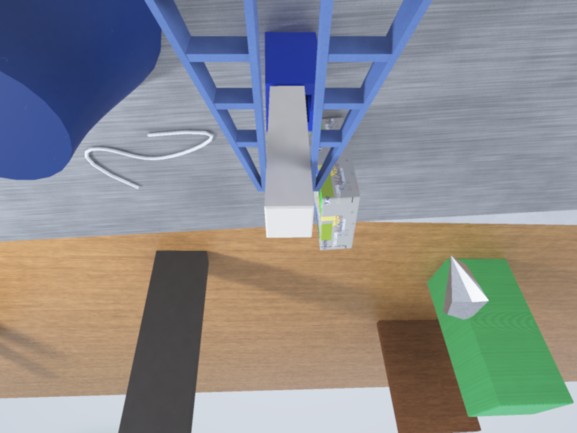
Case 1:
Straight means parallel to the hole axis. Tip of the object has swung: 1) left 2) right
2
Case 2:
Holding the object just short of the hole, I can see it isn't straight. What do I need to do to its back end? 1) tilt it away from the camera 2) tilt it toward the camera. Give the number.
1
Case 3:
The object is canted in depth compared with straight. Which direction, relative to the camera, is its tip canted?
Away from the camera
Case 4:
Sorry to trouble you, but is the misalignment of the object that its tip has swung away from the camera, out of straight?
Yes
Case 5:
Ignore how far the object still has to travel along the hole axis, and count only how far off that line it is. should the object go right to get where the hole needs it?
yes
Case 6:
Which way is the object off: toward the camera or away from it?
Toward the camera, 5.7 mm.
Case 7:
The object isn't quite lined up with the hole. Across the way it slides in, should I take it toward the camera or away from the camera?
away
